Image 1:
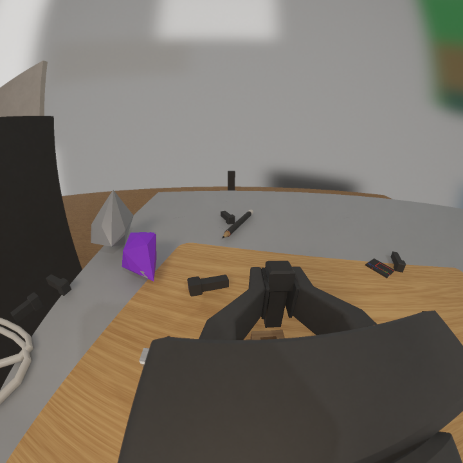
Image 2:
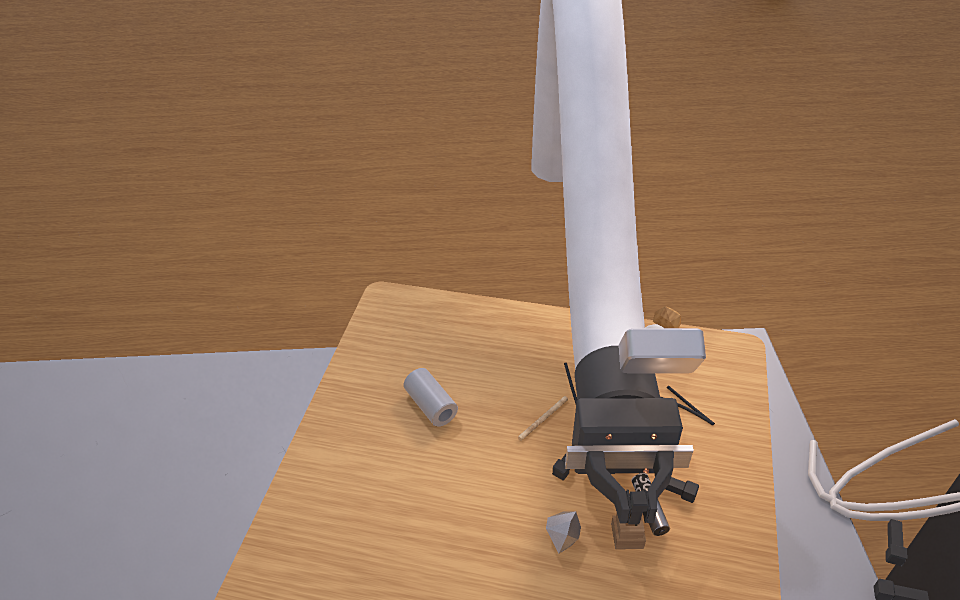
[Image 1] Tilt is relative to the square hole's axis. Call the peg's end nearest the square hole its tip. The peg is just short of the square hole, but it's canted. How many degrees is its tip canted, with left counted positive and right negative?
-2°
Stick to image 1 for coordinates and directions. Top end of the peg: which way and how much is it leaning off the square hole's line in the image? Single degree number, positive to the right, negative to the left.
-2°
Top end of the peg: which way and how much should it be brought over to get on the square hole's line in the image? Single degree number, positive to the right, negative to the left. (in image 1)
2°
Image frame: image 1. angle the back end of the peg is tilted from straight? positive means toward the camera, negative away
-5°
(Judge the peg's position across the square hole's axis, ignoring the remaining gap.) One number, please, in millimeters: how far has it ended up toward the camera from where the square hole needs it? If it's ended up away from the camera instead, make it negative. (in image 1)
-5.5 mm
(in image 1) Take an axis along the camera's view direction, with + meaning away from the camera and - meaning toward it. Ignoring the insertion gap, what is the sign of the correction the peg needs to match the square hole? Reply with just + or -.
-
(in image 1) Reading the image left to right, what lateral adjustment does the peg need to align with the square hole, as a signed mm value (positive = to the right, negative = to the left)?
+1.3 mm
